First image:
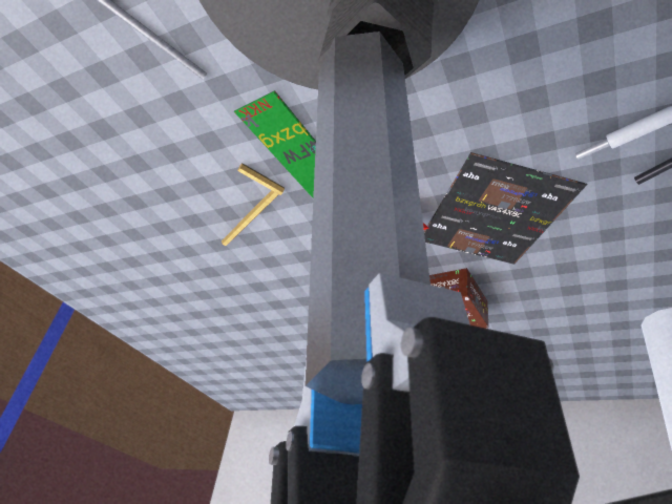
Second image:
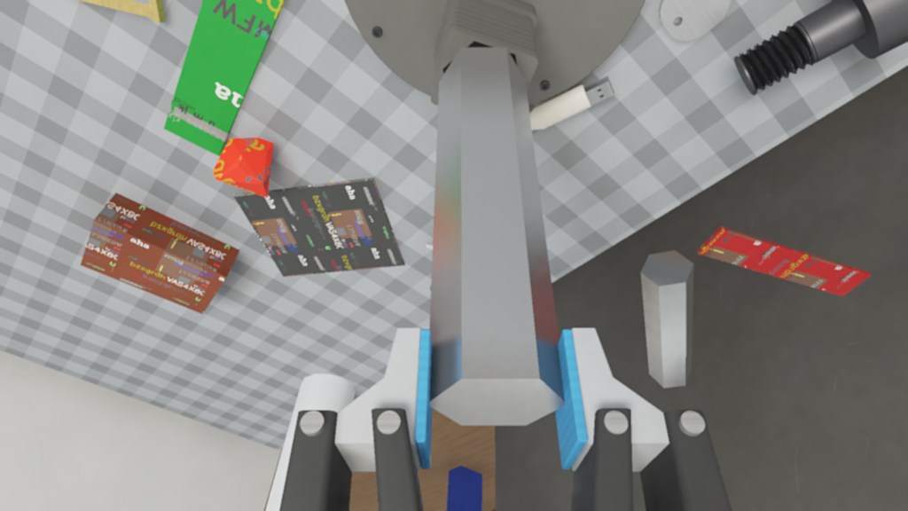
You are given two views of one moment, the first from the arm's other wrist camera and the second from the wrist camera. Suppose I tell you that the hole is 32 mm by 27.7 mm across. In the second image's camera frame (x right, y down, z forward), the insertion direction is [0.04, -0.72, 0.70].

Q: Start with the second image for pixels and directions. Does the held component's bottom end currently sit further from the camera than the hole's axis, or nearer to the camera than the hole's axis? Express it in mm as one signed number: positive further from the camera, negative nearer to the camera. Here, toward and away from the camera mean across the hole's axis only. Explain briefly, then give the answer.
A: The second image: tip at x=482, y=82, hole at x=482, y=81
The first image: tip at x=360, y=67, hole at x=373, y=58
Let g be the gap along the axis, d the offset away from the second image's camera, and s the offset to the right in the second image
s ≈ -0.1 mm
In the second image it looks 0.1 mm out along the axis: 0.45 g + 0.89 d = 0.1
In the first image it looks -4.2 mm across the axis (right is positive): 0.96 d + 0.29 s = -4.2
Solving: g = 8.8 mm, d = -4.3 mm
Answer: -4.3

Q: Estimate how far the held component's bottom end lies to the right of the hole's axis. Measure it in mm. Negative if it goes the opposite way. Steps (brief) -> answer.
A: Tip at x=482, y=82, hole at x=482, y=81
Gap along the axis ≈ 8.8 mm
Pushed straight in, it lands at x=482, y=71
Its miss has a component of 0.4 px to the left
Scale that way ≈ 2.63 px/mm
Offset = 0.4 / 2.63 = 0.2 mm
Answer: -0.2

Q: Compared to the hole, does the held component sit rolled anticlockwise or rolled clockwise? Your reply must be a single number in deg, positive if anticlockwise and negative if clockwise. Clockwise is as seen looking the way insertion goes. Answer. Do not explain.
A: 17

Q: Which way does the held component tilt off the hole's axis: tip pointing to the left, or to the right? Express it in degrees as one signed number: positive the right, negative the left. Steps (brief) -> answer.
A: Tip at x=482, y=82
50 mm back along its center line: x=486, y=178
If it were straight, that would be at x=480, y=161
The difference has a component of 6.8 px to the right
At about 3.3 px/mm, that's 6.8 / 3.3 = 2.1 mm
Its back end leans asin(2.1 / 50) = 2° that way, so its tip points to the left
Answer: -2

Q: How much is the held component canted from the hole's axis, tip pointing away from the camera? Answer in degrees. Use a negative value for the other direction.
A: -7

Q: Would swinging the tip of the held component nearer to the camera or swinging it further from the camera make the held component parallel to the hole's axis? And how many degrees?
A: 7 degrees further
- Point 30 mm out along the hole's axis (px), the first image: x=365, y=107
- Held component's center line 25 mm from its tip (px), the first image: x=362, y=110
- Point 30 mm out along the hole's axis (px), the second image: x=481, y=123
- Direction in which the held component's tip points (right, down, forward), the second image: [0.00, -0.80, 0.60]
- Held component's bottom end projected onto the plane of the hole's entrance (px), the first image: x=363, y=54

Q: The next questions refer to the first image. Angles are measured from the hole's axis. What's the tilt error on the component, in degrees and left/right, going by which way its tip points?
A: 8° left

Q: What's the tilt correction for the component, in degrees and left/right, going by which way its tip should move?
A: 8° right
